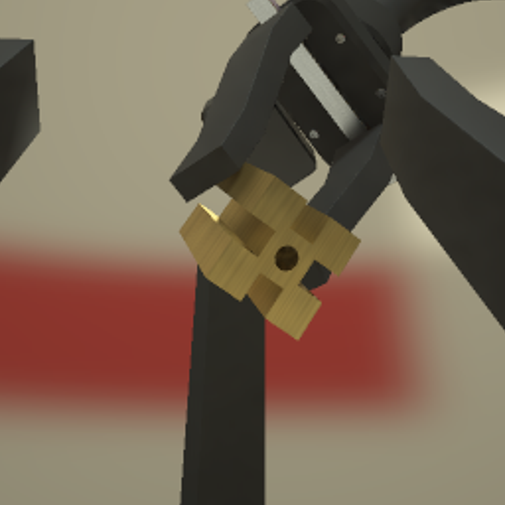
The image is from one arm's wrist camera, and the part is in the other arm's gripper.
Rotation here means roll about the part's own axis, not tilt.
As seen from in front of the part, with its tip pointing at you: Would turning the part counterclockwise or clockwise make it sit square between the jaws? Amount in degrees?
Clockwise, 15°
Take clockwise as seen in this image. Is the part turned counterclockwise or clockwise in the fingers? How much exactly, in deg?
Counterclockwise, 15°
